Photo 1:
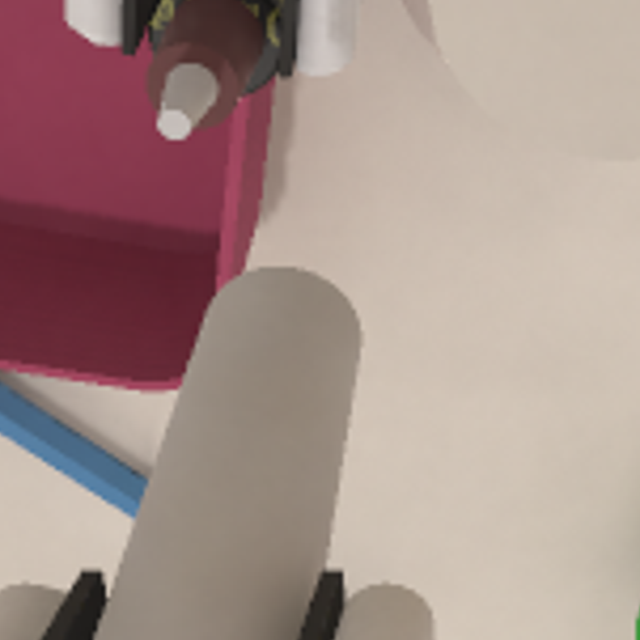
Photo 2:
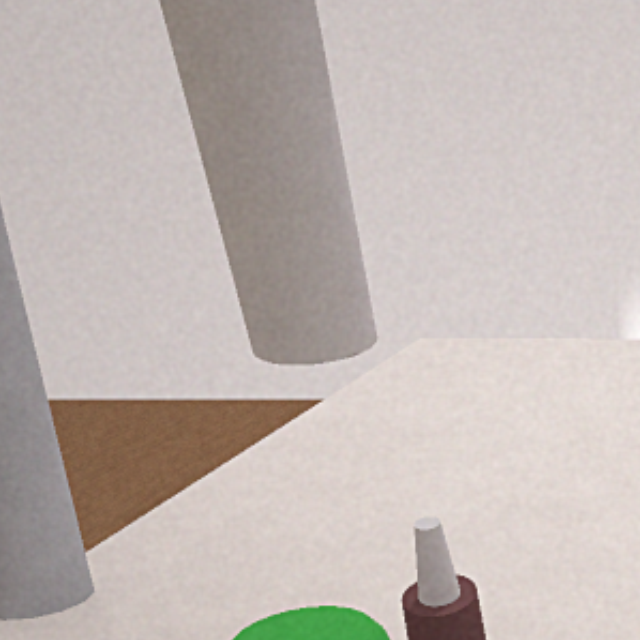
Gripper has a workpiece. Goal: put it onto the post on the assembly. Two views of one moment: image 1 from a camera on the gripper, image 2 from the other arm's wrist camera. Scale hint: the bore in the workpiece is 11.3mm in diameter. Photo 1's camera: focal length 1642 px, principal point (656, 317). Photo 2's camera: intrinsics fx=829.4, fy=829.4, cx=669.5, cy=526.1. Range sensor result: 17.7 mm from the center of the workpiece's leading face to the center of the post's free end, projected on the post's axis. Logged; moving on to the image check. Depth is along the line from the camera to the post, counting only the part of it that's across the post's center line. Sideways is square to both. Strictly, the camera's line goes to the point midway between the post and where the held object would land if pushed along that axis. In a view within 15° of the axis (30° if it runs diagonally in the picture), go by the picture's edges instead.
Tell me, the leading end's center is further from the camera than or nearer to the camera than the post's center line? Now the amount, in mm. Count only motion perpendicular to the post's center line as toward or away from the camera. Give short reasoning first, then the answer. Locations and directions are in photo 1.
Photo 1: leading end at (283, 334), post at (174, 124)
Photo 2: leading end at (316, 346), post at (427, 523)
Let g be the gap along the axis, d the offset away from photo 1's camera, and s the offset to the right in photo 1
s ≈ 15.3 mm
In photo 1 it looks 12.5 mm out along the axis: 0.41 g + 0.91 d - 0.11 s = 12.5
In photo 2 it looks 22.6 mm out along the axis: 0.87 g + 0.41 d + 0.26 s = 22.6
Solving: g = 17.8 mm, d = 7.5 mm
=> further, 7.5 mm
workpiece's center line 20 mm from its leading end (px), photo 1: (253, 457)
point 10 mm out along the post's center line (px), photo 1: (153, 166)
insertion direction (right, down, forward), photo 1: [-0.08, -0.47, 0.88]
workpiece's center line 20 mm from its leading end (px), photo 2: (275, 161)
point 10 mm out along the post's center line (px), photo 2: (413, 445)
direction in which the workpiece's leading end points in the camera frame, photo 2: [0.00, 0.86, 0.51]
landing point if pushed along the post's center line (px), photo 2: (346, 479)
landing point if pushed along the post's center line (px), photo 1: (305, 247)
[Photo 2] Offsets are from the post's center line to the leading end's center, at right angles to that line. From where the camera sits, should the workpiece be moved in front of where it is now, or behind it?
in front
